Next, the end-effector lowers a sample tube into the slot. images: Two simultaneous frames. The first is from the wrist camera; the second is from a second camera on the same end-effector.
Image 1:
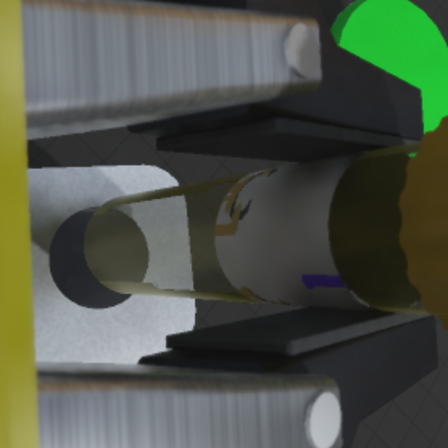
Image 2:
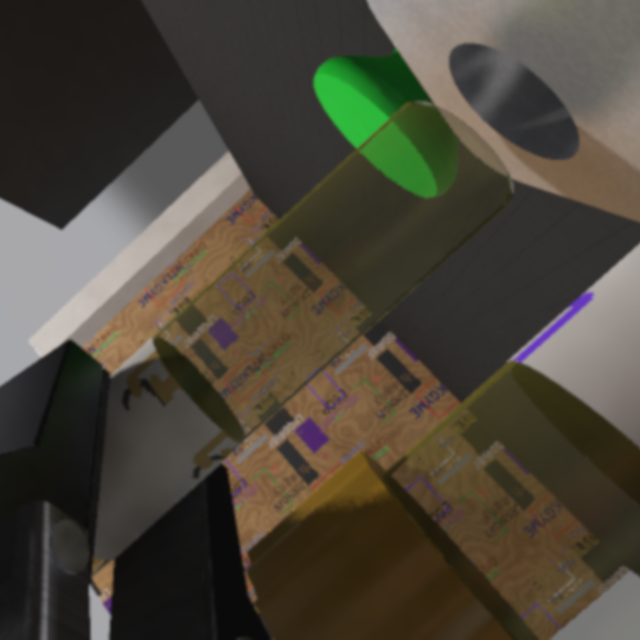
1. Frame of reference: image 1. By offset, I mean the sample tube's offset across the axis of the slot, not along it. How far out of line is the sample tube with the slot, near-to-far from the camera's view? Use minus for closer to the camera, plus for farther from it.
+3 mm
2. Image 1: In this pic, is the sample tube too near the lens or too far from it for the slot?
Too far
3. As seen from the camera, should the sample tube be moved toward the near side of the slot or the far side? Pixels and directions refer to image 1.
near
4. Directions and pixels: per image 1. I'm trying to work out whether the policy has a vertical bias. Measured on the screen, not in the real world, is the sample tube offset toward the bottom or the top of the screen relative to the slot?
Top
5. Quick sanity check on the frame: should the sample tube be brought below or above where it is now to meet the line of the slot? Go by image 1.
Below
